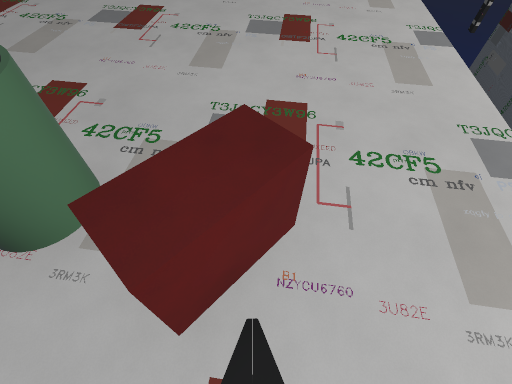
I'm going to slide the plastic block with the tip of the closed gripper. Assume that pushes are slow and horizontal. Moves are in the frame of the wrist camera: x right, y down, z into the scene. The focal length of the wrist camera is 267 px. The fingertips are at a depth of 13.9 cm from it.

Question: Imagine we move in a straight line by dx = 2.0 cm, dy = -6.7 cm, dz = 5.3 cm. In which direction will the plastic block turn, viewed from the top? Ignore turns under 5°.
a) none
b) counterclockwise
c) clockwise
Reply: b

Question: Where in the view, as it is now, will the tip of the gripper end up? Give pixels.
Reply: (281, 193)

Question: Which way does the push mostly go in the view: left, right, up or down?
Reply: up

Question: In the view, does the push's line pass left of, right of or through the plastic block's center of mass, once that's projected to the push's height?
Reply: Right of it
